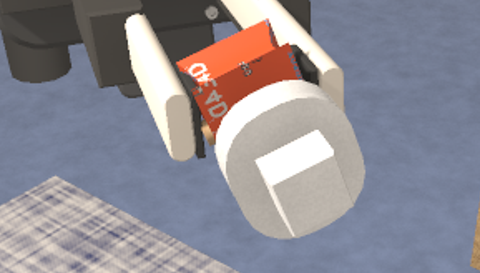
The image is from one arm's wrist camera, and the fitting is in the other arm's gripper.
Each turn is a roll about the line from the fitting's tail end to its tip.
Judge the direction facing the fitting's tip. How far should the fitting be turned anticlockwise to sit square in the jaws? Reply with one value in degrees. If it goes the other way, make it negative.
-18
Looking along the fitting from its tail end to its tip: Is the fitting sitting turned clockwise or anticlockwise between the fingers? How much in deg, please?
clockwise, 18°
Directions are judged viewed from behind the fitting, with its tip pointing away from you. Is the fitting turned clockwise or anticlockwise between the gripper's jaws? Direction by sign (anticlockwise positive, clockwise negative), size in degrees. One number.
-18
